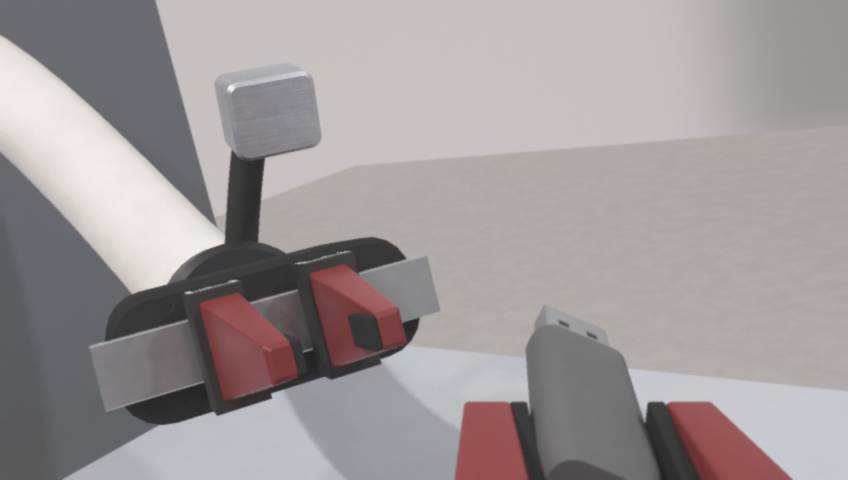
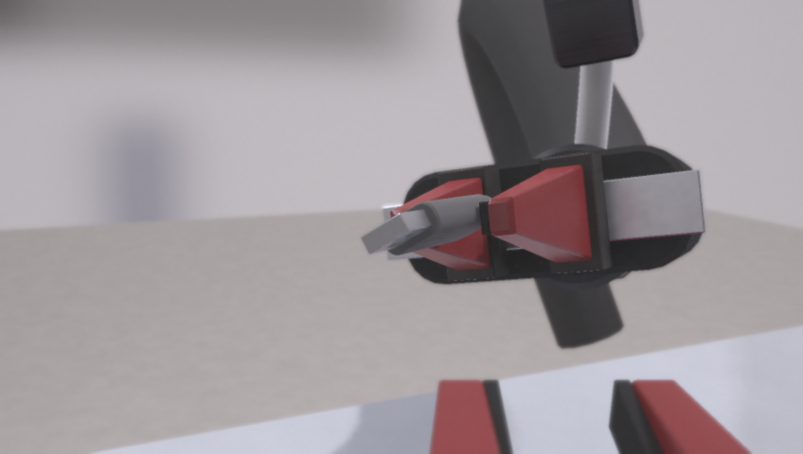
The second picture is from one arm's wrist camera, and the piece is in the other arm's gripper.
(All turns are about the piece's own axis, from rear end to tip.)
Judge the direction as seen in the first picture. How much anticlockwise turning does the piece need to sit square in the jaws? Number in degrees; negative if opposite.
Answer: 23

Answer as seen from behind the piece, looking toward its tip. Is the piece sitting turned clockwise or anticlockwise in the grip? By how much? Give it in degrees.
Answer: clockwise, 23°
